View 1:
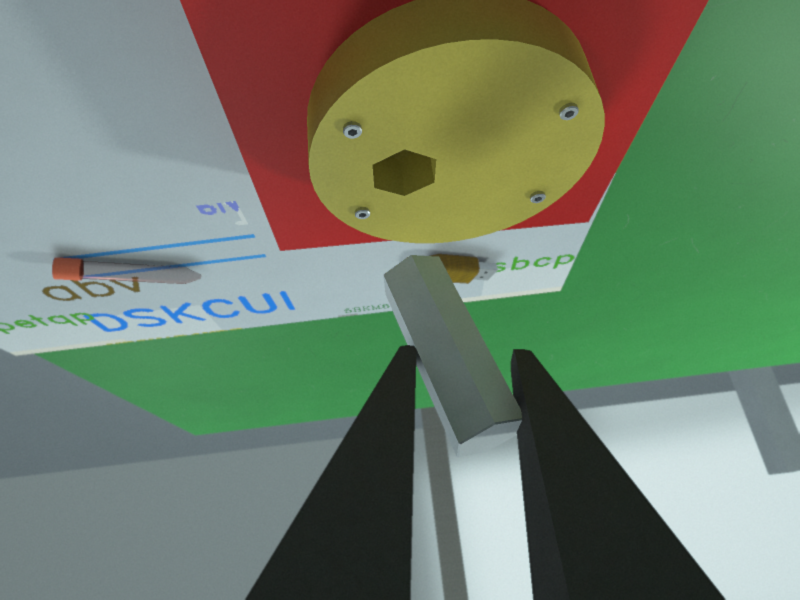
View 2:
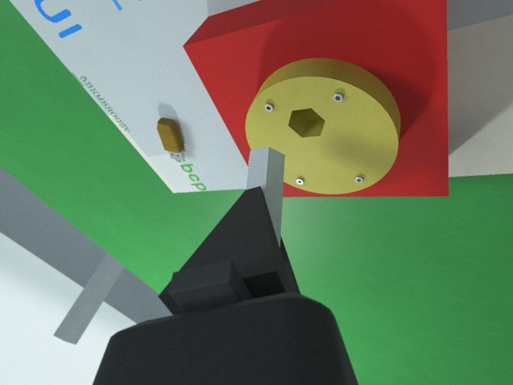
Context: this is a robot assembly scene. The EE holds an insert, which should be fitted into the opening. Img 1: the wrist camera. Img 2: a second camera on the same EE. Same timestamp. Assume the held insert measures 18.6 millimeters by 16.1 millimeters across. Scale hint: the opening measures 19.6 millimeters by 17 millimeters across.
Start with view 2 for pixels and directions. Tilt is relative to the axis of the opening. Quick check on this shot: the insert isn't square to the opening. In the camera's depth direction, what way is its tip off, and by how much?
Toward the camera, 8°

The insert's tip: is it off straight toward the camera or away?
Toward, by 8°.

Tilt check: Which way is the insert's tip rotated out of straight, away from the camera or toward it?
The tip is rotated 8° toward the camera.

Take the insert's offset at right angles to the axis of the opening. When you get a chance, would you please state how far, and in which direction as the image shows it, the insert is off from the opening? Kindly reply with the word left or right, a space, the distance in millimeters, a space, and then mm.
left 12 mm

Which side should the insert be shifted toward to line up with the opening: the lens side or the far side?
the lens side

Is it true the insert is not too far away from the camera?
No

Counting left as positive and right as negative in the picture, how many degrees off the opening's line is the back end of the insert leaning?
-15°
